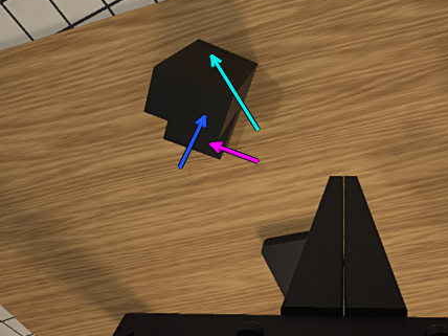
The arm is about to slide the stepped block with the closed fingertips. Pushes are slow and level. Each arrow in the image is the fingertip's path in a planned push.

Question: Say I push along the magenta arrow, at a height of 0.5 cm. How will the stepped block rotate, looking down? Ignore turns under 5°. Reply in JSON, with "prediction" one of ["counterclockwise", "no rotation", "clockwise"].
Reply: {"prediction": "clockwise"}
